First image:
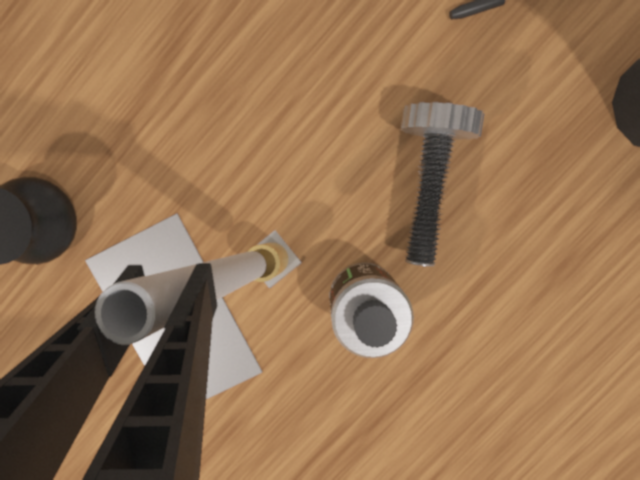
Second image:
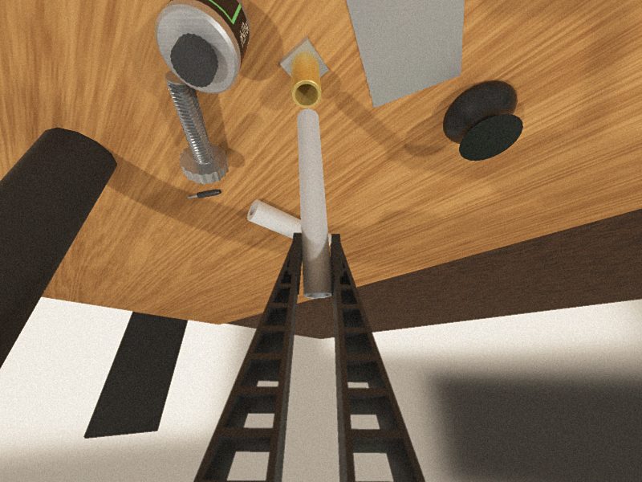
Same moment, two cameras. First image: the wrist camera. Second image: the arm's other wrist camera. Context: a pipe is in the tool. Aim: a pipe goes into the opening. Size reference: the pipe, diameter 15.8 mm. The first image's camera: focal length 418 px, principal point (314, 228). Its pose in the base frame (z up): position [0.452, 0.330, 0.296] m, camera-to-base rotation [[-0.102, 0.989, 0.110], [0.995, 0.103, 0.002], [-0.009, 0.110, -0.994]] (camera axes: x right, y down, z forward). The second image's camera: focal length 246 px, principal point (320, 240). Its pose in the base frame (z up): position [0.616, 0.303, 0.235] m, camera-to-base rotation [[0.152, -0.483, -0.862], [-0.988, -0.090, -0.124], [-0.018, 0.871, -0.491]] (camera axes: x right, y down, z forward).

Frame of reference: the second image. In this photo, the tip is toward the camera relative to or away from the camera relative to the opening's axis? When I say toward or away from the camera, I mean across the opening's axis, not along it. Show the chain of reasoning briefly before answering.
The second image: tip at (307, 118), opening at (306, 95)
The first image: tip at (251, 265), opening at (261, 263)
Let g be the gap along the axis, d the offset away from the second image's camera, and s the offset to the right in the second image
s ≈ 0.0 mm
In the second image it looks 14.7 mm out along the axis: 0.59 g + 0.81 d = 14.7
In the first image it looks -0.9 mm across the axis (down is positive): -0.95 d - 0.32 s = -0.9
Solving: g = 23.6 mm, d = 0.9 mm
=> Away
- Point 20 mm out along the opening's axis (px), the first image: (253, 266)
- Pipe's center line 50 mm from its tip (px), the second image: (311, 173)
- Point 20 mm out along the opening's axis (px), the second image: (307, 113)
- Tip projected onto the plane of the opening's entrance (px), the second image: (306, 96)
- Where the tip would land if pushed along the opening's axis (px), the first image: (261, 261)
